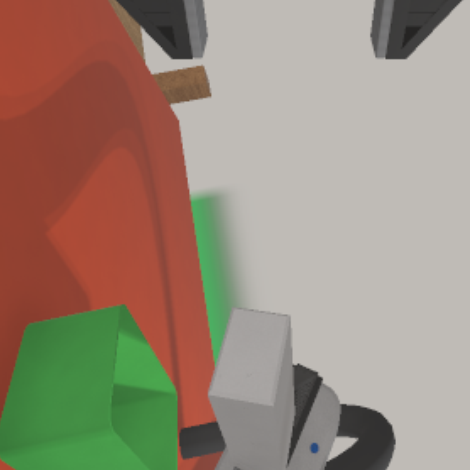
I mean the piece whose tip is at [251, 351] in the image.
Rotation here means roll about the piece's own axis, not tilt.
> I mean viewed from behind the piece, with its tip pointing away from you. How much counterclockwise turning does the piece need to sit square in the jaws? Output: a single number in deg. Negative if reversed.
15
